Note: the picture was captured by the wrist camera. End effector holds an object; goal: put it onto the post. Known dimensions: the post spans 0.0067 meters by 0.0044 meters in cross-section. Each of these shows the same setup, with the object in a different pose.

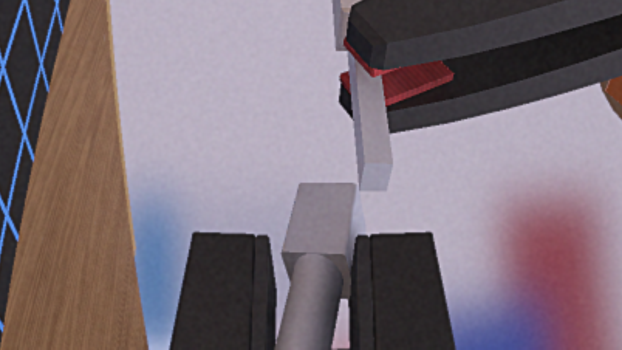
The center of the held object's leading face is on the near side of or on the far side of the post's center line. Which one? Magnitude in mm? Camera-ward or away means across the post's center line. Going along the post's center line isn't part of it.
3 mm to the far side
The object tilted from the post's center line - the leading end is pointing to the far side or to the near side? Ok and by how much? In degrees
3 deg to the far side
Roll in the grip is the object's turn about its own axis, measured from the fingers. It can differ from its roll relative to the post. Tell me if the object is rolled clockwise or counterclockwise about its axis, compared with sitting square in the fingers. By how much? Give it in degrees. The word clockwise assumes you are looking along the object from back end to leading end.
9 deg counterclockwise
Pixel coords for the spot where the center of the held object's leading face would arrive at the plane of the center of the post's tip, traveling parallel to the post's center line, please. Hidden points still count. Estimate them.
(332, 193)

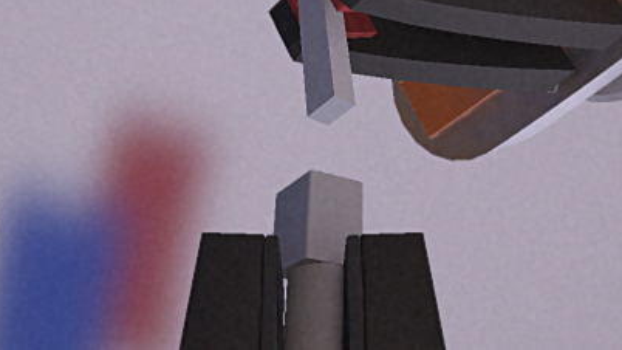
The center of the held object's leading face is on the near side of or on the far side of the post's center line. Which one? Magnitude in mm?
4 mm to the far side
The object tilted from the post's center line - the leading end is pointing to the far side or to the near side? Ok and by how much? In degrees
6 deg to the near side
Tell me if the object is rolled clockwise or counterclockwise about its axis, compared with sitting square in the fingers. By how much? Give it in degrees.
29 deg clockwise
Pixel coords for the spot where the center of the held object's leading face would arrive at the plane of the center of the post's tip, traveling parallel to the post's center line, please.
(313, 125)

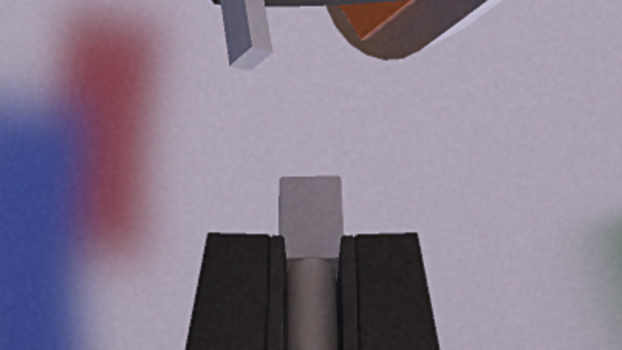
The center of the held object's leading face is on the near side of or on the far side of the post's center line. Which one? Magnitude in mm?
1 mm to the far side
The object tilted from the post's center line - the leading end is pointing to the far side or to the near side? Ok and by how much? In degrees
11 deg to the far side
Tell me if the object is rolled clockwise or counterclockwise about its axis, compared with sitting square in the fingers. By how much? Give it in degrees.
1 deg counterclockwise
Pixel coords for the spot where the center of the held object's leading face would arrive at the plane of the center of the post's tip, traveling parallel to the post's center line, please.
(283, 56)

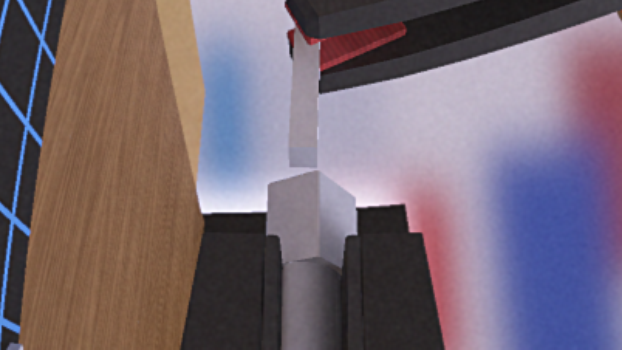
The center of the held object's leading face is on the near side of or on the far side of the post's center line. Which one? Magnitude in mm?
0 mm
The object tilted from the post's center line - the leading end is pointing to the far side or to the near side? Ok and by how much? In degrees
0 deg
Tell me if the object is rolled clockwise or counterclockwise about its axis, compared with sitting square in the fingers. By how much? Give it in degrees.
32 deg counterclockwise
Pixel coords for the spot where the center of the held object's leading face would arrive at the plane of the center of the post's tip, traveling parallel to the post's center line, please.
(313, 158)

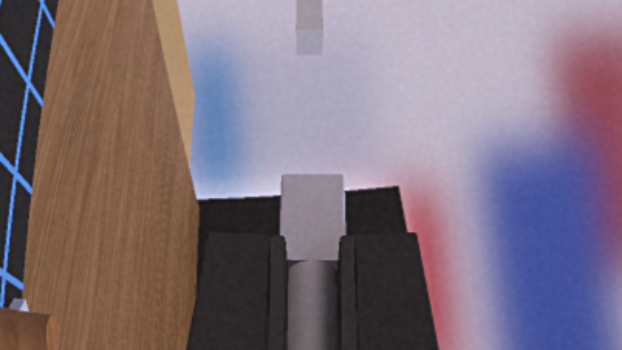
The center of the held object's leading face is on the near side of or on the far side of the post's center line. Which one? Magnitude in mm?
7 mm to the far side
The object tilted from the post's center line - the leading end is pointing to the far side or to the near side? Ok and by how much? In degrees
0 deg
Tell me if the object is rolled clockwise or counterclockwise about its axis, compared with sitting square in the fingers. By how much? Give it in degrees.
0 deg
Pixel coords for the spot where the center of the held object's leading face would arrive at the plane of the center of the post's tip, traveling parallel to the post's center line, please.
(312, 67)

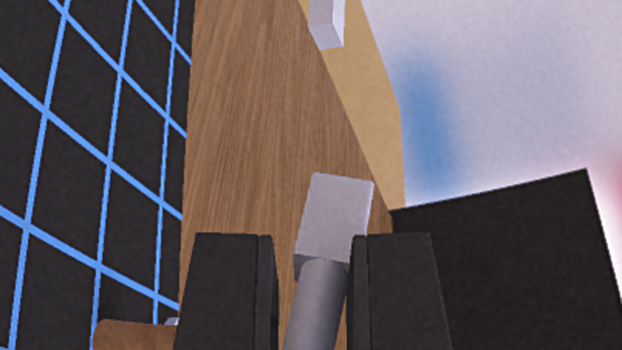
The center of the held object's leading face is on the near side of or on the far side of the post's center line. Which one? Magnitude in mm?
3 mm to the far side
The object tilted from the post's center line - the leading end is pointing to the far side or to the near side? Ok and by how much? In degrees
1 deg to the far side
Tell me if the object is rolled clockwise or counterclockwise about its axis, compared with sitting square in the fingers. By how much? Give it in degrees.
0 deg
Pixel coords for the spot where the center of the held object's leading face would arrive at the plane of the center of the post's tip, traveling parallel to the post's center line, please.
(347, 46)

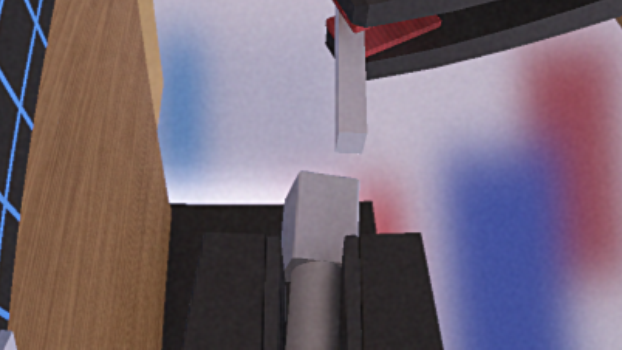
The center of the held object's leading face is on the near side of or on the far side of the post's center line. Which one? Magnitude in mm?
0 mm
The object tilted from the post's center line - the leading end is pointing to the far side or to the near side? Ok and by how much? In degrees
1 deg to the near side
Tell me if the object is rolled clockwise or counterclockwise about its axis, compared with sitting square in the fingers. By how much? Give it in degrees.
13 deg clockwise
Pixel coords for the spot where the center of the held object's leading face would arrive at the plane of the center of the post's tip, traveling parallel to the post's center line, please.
(321, 142)

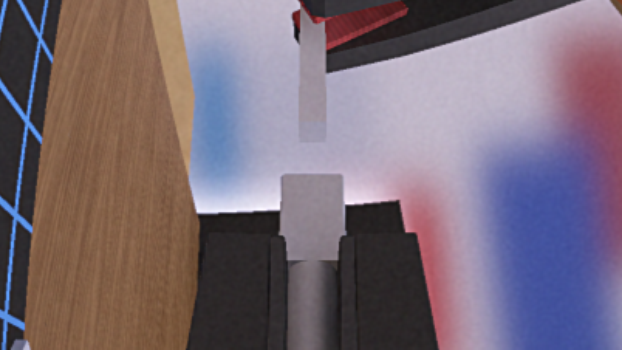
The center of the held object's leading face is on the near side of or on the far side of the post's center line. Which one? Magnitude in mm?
0 mm
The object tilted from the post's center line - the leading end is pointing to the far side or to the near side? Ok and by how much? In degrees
0 deg
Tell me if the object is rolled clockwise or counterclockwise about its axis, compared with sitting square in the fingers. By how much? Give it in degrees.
0 deg
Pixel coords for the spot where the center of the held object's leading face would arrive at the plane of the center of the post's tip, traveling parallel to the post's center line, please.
(312, 132)
